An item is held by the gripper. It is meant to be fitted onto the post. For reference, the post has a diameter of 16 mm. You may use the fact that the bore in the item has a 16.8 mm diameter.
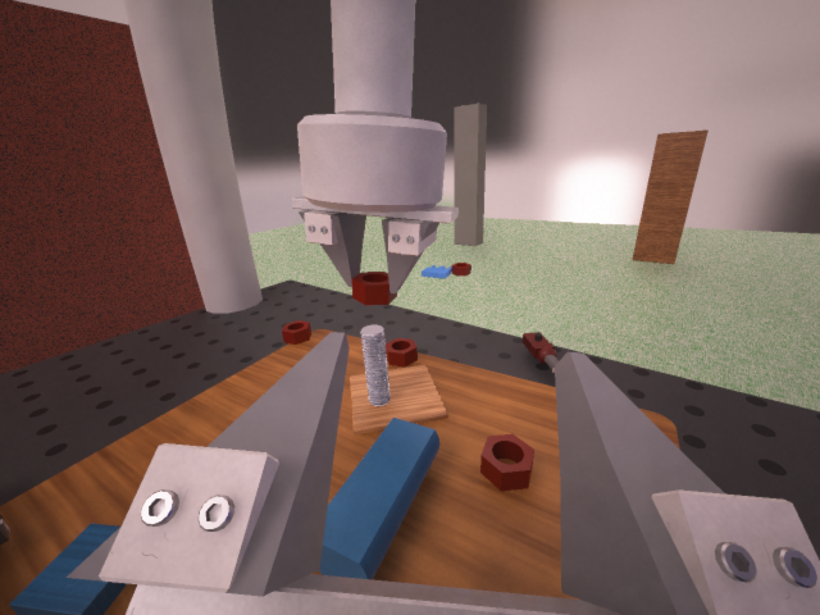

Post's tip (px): [372, 329]
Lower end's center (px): [375, 297]
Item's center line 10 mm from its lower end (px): [375, 283]
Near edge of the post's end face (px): [372, 334]
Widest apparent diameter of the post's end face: 22 px
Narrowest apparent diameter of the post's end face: 10 px
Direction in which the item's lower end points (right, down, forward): [-0.04, 0.91, 0.41]
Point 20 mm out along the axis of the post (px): [369, 301]
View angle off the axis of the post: 64°
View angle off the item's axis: 67°
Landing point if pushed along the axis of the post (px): [377, 323]
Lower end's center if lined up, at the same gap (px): [369, 302]
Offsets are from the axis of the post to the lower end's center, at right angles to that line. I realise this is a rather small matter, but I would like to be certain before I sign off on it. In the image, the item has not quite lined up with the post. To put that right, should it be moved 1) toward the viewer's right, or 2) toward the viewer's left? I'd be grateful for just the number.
2
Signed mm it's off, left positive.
-4.0 mm
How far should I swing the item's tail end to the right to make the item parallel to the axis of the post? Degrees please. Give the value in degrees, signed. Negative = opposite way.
-5
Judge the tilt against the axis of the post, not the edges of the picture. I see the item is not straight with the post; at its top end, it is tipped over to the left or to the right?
It is tipped to the right.
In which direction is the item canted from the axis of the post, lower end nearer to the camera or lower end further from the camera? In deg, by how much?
Further, 2°
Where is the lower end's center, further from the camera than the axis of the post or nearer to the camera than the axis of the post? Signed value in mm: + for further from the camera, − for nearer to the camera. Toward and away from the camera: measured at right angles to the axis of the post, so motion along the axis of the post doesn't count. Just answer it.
+8.3
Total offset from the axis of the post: 9.3 mm
